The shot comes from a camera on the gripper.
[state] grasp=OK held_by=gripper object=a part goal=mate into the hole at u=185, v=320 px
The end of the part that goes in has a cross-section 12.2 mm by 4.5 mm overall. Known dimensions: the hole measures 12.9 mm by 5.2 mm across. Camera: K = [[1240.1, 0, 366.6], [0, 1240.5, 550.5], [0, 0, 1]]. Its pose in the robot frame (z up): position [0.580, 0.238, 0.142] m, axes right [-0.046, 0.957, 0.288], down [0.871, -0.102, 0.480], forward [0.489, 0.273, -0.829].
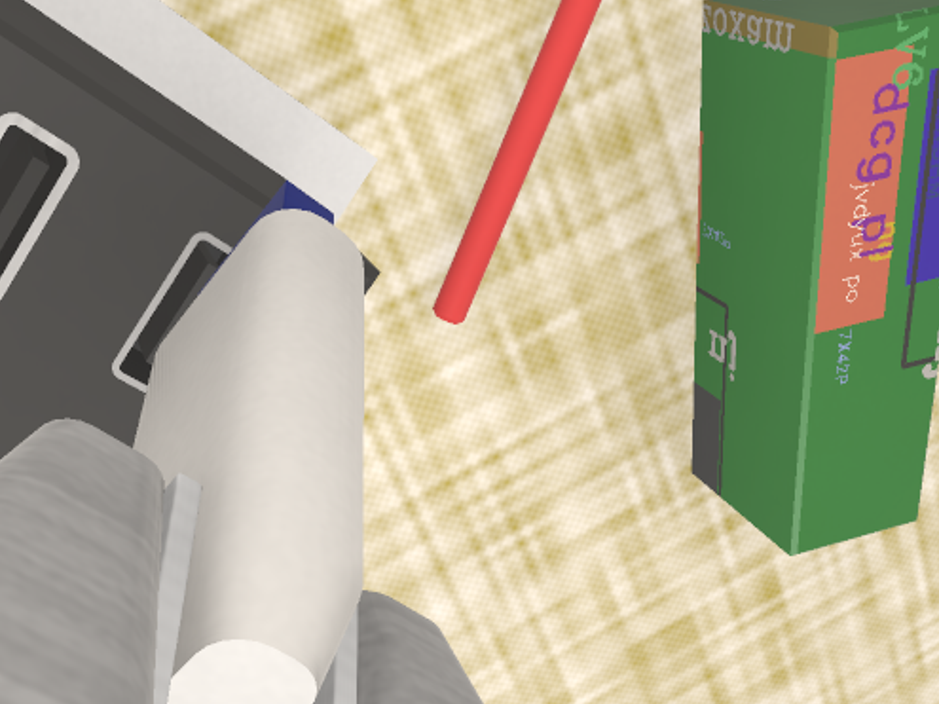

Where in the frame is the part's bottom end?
x=264, y=253
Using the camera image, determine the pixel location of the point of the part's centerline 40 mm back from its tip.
x=218, y=613
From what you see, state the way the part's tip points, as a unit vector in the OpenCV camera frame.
[0.00, -0.66, 0.75]
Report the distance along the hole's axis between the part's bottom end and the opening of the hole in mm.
4.6 mm
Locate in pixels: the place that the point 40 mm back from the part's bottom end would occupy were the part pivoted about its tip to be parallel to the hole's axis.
x=437, y=475
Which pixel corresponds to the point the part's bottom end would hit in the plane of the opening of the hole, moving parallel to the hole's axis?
x=252, y=237
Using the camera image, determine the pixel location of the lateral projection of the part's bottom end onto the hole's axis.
x=194, y=339
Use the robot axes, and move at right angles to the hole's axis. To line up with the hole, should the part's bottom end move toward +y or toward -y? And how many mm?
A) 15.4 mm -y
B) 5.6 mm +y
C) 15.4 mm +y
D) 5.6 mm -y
D
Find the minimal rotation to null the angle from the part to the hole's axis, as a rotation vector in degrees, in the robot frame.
[-16, -12, 0]
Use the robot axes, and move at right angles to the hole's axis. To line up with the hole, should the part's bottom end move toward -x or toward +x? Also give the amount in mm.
+x, 6.6 mm
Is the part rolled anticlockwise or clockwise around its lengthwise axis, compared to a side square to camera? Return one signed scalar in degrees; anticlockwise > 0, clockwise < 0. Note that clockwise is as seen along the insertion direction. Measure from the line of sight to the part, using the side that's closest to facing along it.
-28
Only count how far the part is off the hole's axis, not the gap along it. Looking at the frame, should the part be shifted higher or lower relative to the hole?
Lower
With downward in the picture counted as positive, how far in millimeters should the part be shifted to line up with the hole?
+6.3 mm
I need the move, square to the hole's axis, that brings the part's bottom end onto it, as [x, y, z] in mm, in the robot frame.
[6.6, -5.6, 0.0]
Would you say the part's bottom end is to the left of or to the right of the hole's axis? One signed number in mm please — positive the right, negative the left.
5.9
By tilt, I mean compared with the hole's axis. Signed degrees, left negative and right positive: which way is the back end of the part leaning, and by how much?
-16°
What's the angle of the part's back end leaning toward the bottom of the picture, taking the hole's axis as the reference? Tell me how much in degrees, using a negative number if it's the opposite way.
11
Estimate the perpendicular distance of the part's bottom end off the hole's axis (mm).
8.6 mm
